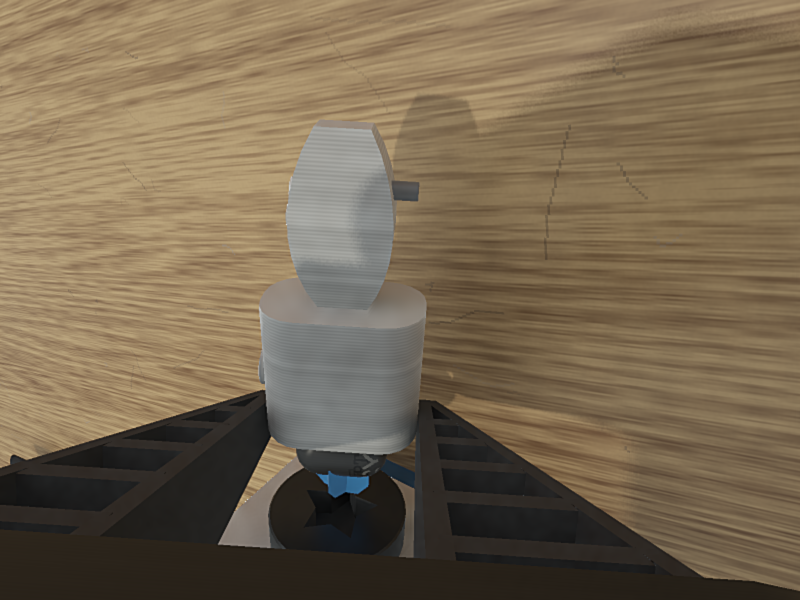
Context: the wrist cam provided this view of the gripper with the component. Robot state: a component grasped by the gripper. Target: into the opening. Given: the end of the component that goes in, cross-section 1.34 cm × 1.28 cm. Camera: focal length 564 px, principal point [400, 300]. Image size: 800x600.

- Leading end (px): [343, 484]
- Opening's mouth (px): [337, 506]
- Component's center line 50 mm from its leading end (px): [344, 279]
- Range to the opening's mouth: 13.3 cm
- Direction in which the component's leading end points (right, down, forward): [-0.05, 0.88, 0.47]
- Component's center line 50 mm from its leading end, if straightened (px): [343, 277]
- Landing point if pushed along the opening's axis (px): [343, 499]
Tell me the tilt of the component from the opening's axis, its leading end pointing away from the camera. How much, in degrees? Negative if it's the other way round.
1
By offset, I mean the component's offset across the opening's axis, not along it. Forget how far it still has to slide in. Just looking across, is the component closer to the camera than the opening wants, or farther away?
farther away
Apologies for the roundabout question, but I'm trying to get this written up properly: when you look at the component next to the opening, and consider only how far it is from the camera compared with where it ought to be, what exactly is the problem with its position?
It's too far from the camera
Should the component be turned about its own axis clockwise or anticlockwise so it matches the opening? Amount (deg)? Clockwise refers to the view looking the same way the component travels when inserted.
Clockwise, 28°
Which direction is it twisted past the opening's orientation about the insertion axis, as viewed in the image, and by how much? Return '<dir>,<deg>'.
counterclockwise,28
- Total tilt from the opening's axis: 1°
